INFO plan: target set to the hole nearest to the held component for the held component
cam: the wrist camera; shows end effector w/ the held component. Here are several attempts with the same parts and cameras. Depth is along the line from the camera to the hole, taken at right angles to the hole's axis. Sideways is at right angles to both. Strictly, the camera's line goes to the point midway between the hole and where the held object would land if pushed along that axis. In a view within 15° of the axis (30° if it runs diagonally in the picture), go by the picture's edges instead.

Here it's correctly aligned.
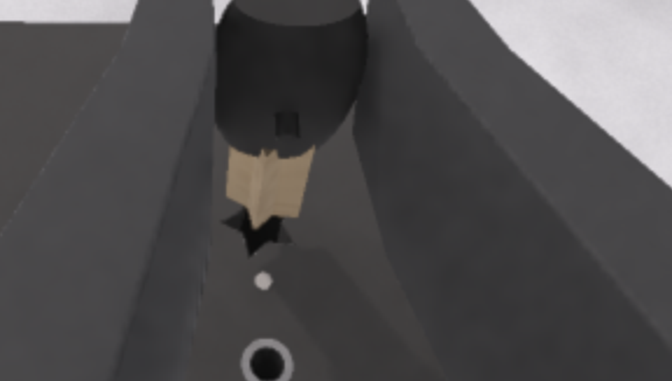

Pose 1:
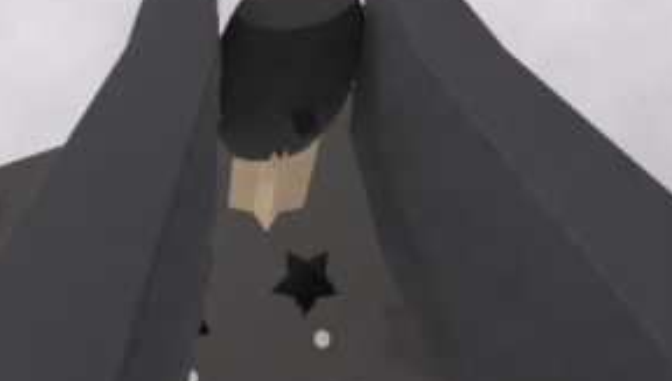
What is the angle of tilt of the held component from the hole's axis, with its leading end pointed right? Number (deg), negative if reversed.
-18
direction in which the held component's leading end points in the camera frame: [-0.03, 0.62, 0.78]
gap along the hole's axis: 17.8 mm

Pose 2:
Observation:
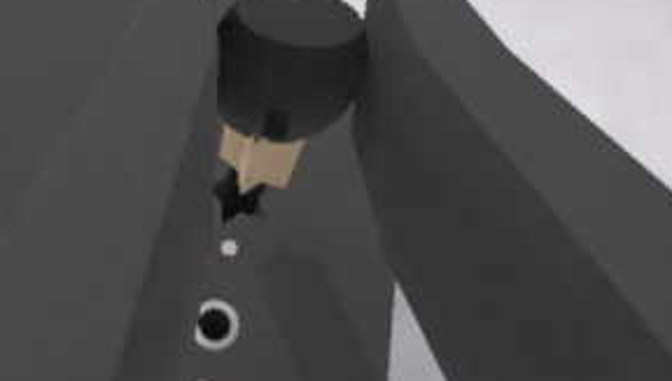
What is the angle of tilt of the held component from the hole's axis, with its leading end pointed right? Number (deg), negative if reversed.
-2
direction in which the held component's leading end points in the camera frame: [-0.05, 0.49, 0.87]
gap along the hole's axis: 10.6 mm

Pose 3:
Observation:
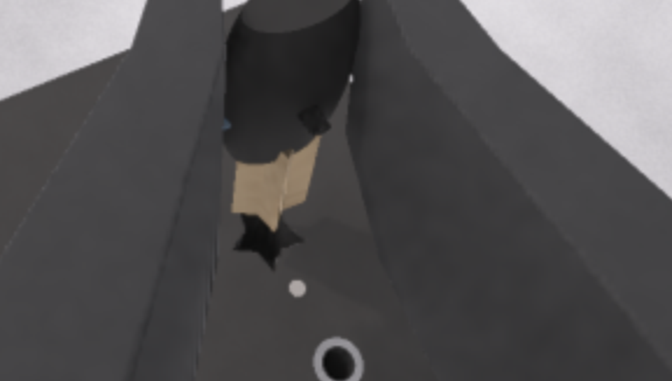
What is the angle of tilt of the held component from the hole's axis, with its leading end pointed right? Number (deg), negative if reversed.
5
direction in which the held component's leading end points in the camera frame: [-0.03, 0.62, 0.78]
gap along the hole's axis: 7.8 mm

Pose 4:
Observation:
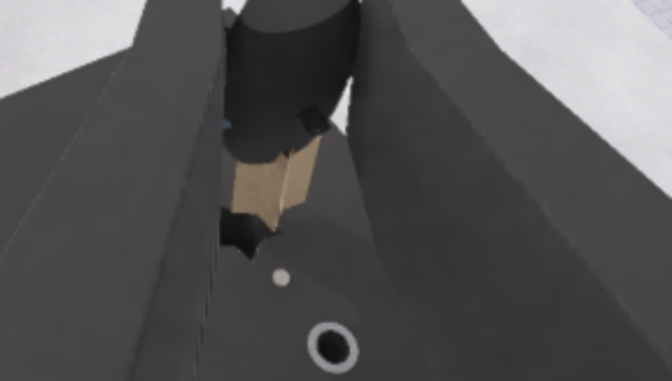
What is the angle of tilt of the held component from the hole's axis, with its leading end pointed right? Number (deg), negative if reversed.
6
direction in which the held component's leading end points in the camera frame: [-0.03, 0.62, 0.78]
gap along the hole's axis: 5.6 mm

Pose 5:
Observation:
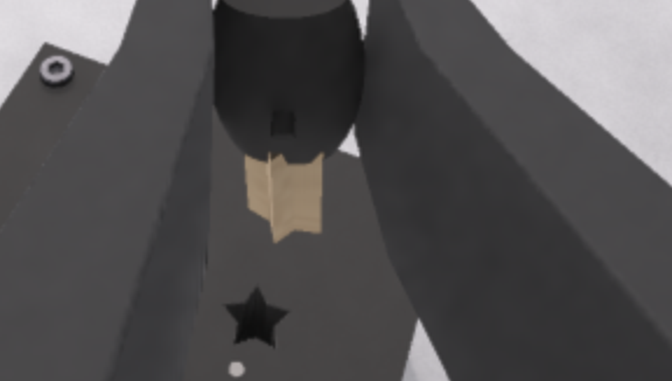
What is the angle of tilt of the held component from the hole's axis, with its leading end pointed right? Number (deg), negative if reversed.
7
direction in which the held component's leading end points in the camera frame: [0.08, 0.68, 0.73]
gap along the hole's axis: 29.9 mm

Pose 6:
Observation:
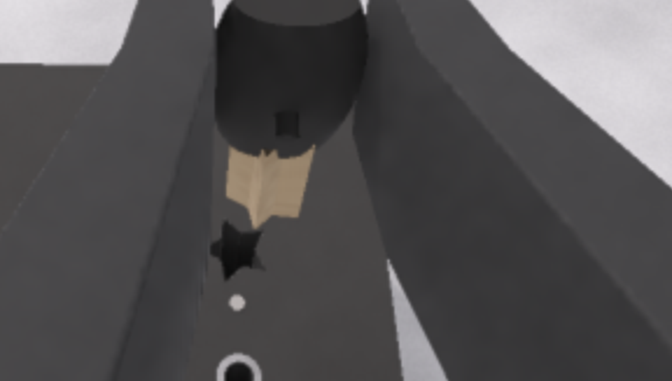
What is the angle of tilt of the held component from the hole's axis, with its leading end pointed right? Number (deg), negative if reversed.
0
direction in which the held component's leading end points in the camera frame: [-0.03, 0.62, 0.78]
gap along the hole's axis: 22.8 mm

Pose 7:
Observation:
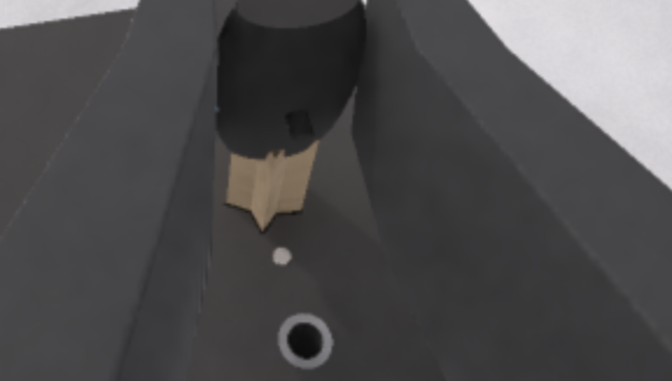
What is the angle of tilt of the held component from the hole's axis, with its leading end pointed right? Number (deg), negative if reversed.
0
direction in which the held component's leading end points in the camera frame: [-0.03, 0.62, 0.78]
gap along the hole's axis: 0.2 mm
